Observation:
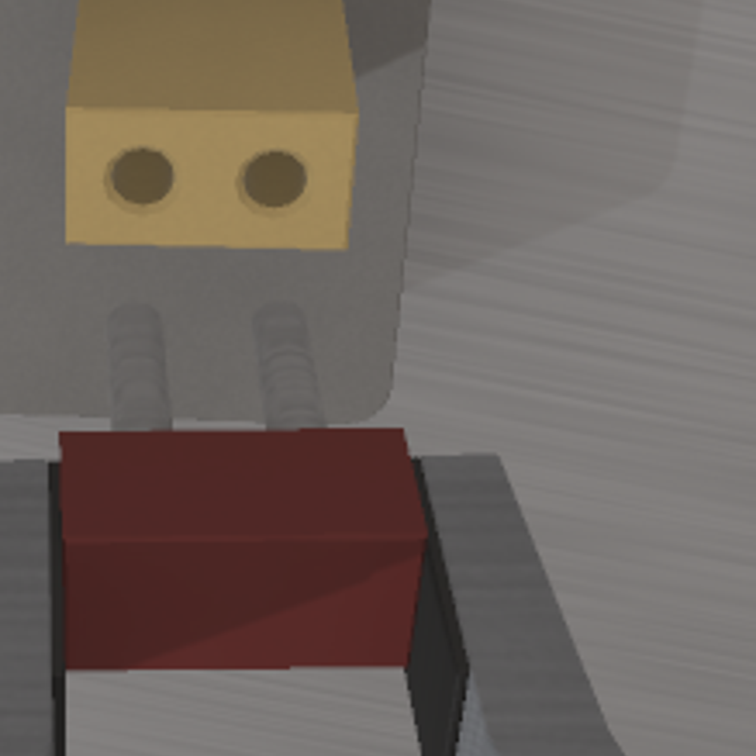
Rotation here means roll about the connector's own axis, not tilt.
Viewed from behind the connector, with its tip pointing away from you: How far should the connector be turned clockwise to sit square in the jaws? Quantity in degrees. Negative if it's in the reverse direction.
0
